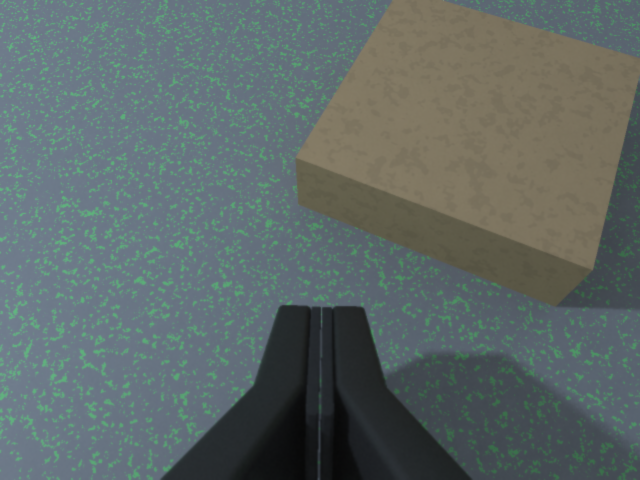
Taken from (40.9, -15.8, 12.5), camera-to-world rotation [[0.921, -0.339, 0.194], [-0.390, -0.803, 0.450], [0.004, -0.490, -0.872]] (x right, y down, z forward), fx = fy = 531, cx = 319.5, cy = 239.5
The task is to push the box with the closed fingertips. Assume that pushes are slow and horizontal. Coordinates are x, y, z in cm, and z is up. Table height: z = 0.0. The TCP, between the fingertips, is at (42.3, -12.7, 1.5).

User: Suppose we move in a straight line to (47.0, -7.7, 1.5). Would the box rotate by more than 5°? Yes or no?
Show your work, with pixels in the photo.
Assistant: The push goes from (320, 353) to (410, 120).
In the photo, it goes mostly up.
The center of mass is at (470, 132). Projected to the push's height, it's at (474, 119).
The push's line passes left of the center of mass.
Pushing up, left of the center of mass, turns it clockwise.
Answer: Yes
